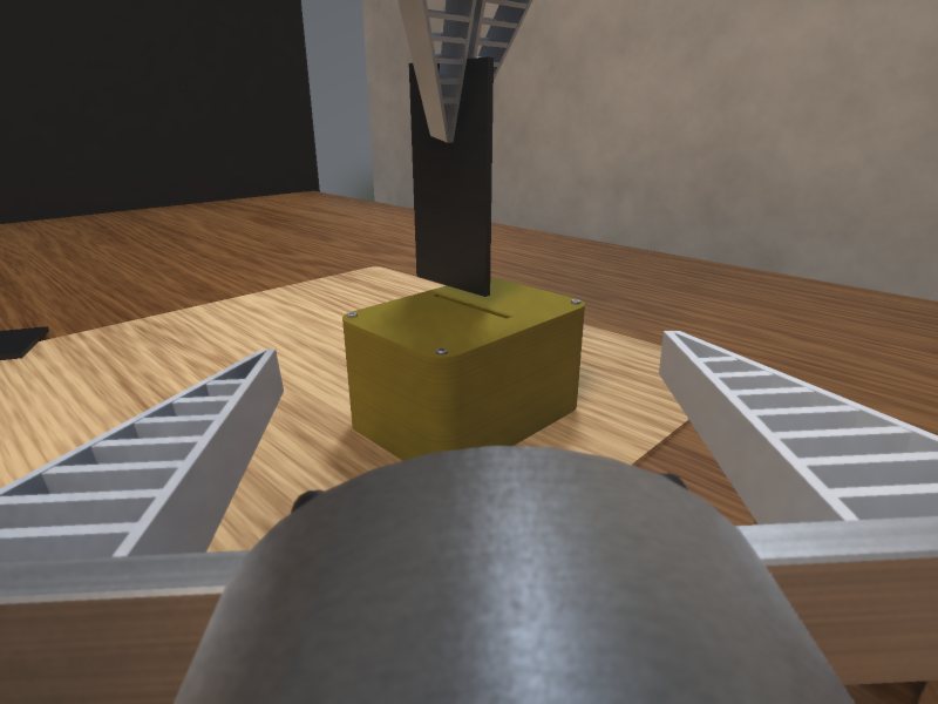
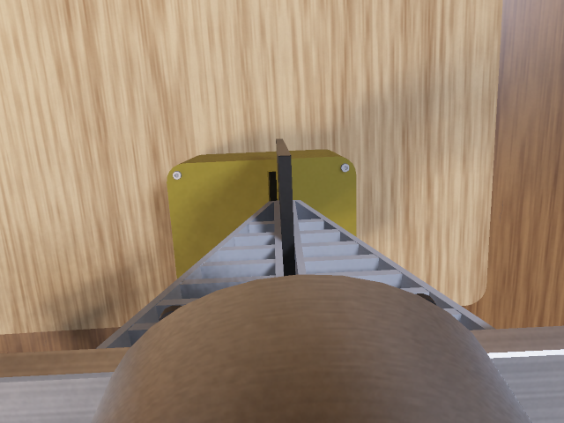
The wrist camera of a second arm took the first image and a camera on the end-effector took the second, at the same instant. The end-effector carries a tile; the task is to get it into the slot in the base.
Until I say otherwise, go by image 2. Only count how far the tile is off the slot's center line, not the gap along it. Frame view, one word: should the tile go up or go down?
down

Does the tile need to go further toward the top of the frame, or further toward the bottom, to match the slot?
Further toward the bottom

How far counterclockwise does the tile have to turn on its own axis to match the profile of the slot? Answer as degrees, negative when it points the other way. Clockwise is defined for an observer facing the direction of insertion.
0

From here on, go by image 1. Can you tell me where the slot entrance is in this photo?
x=469, y=304

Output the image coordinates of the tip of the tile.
x=451, y=285

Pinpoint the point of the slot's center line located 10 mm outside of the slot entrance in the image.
x=469, y=282

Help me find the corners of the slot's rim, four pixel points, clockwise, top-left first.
x=431, y=294, x=437, y=292, x=512, y=316, x=506, y=318

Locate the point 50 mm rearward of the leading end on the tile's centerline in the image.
x=450, y=172

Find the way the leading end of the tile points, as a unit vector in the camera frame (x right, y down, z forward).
[0.00, 0.92, 0.39]

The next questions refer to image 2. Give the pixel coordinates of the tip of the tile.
x=281, y=187

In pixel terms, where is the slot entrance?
x=274, y=218

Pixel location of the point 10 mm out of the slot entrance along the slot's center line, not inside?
x=274, y=223

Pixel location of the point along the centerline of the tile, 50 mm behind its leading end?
x=284, y=210

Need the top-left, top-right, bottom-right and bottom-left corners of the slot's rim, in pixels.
x=268, y=171, x=276, y=171, x=280, y=262, x=273, y=263

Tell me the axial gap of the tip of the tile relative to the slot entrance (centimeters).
0.45 cm

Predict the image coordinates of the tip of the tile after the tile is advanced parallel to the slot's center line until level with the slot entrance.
x=281, y=186

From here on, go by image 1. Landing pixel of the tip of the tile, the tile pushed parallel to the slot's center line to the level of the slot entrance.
x=451, y=295

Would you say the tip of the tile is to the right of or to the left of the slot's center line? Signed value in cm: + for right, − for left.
-0.82

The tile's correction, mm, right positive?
8.2 mm
